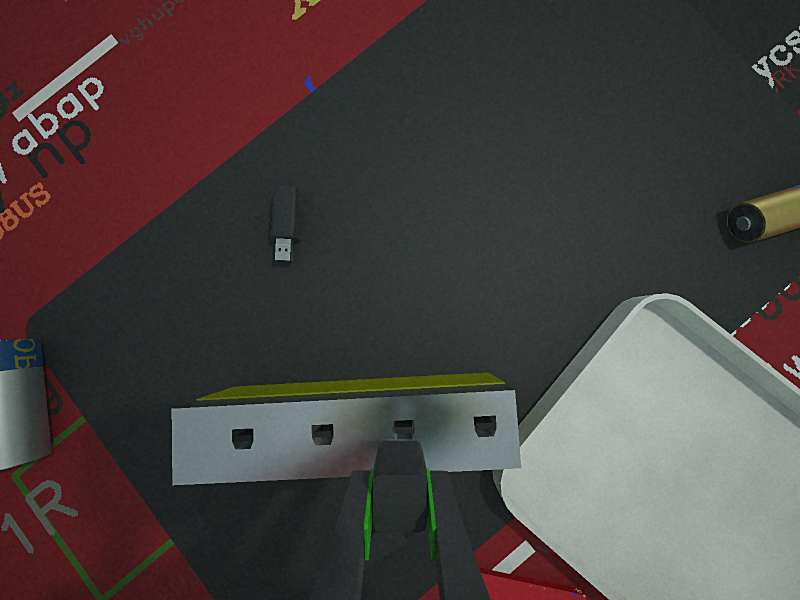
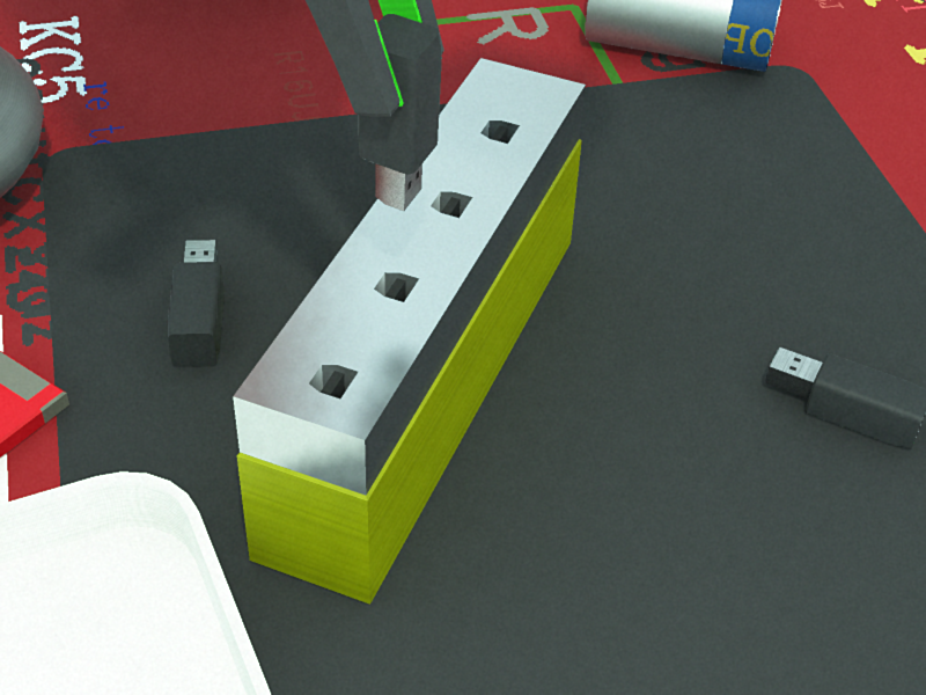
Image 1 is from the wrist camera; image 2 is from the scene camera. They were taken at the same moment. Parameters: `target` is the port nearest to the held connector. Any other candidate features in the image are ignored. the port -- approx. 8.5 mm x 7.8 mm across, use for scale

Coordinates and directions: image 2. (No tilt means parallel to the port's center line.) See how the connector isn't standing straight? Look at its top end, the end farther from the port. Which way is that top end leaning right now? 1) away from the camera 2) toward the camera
2

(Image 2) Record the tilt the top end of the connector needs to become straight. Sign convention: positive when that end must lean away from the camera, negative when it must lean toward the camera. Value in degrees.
3°

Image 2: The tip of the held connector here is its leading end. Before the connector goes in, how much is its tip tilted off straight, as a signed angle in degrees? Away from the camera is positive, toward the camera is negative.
+3°
